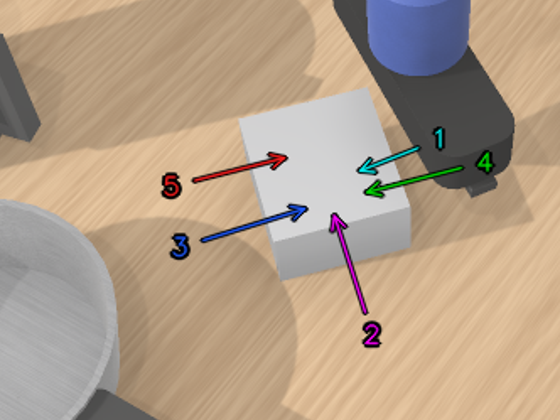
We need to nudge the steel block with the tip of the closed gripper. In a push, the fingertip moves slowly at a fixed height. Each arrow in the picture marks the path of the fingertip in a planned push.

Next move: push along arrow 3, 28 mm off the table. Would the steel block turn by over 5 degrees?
Yes.

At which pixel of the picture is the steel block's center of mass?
(324, 183)

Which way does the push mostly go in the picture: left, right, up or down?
right
